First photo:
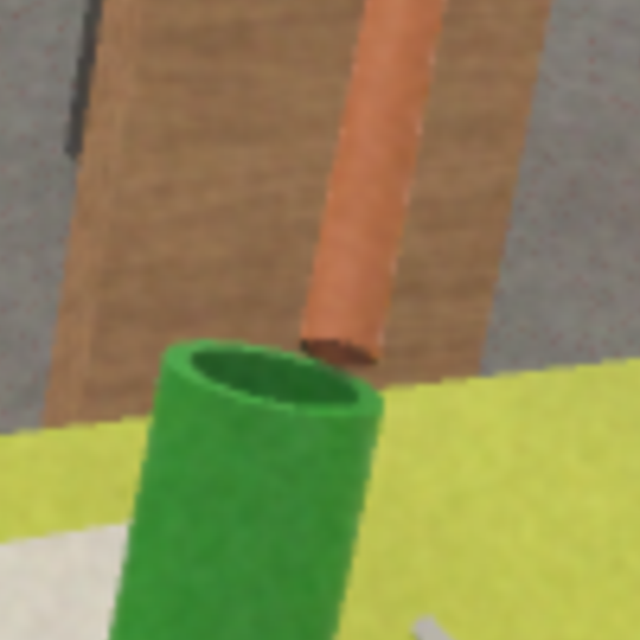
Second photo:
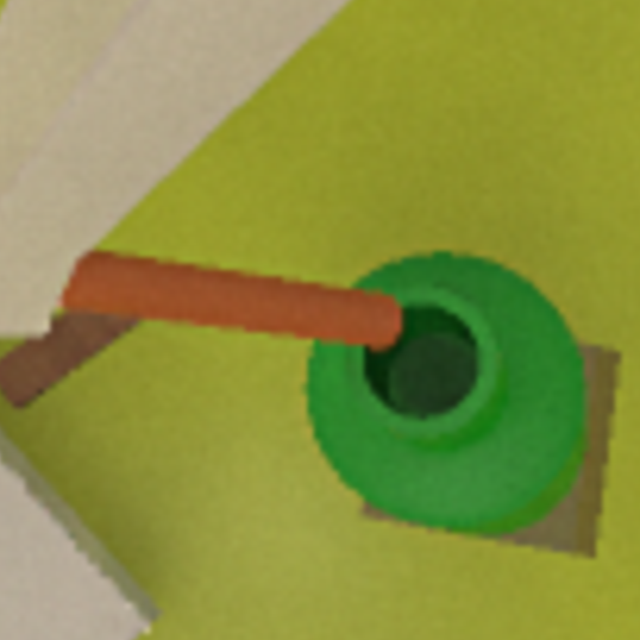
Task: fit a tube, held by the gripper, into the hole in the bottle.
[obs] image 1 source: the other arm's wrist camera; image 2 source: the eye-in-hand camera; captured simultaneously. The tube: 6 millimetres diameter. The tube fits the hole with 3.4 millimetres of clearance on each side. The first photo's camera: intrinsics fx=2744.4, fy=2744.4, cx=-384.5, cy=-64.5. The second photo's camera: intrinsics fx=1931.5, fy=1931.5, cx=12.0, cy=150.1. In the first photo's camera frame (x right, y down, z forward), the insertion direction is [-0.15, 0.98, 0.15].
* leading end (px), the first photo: (338, 353)
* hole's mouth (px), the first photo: (273, 377)
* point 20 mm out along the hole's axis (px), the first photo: (325, 120)
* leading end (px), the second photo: (380, 320)
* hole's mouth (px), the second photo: (420, 360)
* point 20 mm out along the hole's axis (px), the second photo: (404, 341)
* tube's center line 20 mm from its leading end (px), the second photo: (256, 303)
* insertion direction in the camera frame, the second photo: [0.28, 0.20, 0.94]
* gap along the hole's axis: 1.8 mm
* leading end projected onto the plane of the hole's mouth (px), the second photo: (381, 322)
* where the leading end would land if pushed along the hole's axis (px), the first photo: (333, 376)
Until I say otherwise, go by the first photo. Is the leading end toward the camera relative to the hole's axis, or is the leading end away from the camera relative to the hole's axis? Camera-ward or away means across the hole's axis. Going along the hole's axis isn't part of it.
away
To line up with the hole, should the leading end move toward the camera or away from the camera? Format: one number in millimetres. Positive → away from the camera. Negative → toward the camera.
-4.2
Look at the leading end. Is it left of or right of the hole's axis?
right
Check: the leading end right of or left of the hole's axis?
right
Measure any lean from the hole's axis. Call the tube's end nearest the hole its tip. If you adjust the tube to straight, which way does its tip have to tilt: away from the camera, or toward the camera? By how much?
Away from the camera, 33 degrees
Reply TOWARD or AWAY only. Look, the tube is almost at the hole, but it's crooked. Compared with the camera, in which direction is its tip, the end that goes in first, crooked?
TOWARD
